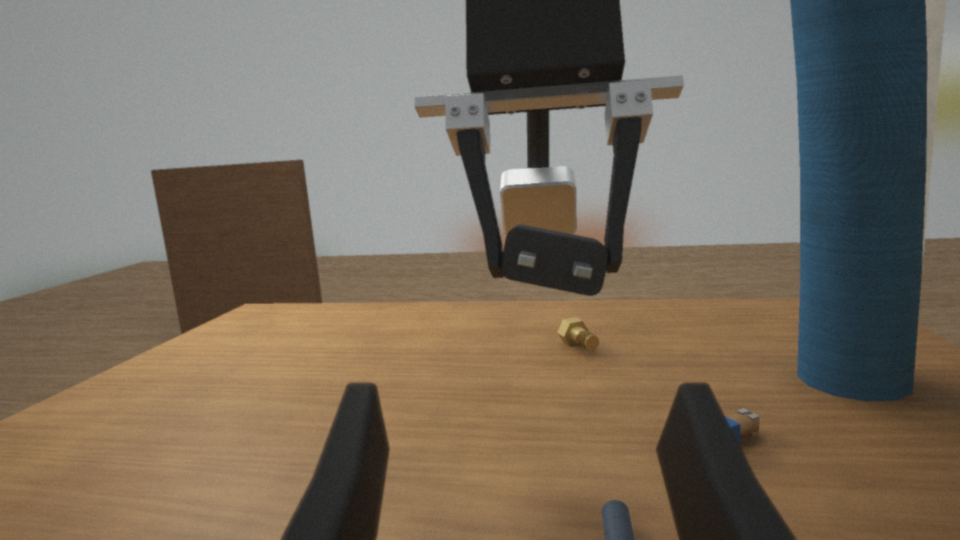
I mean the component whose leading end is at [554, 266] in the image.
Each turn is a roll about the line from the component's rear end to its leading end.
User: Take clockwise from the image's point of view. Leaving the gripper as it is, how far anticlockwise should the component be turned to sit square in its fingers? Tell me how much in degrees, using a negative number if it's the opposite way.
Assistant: +14
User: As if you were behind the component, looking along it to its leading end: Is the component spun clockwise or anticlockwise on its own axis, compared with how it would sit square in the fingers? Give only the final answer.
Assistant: Anticlockwise
